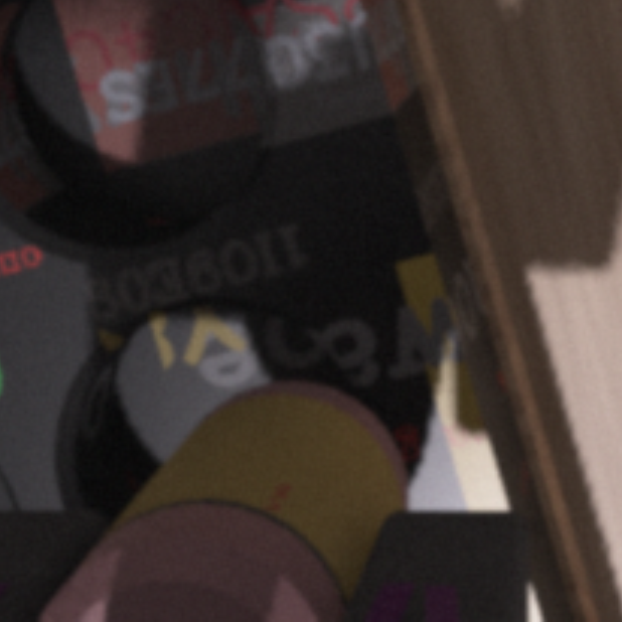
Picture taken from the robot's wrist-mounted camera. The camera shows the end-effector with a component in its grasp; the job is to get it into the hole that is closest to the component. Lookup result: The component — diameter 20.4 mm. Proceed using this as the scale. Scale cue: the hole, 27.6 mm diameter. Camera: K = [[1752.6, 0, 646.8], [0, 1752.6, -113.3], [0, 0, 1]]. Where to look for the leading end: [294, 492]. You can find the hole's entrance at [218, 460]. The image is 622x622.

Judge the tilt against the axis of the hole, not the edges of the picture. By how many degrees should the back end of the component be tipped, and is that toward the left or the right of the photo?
2.8°, toward the left.

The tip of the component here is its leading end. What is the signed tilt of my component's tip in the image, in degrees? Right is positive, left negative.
-2.8°

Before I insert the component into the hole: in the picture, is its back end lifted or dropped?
Lifted
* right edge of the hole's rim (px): [370, 463]
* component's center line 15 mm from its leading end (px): [256, 558]
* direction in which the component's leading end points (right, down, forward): [-0.01, 0.00, 1.00]
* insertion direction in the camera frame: [0.04, -0.06, 1.00]
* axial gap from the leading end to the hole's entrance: 0.58 cm
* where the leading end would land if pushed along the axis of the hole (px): [310, 465]
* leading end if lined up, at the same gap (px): [199, 487]
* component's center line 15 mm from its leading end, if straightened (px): [247, 571]
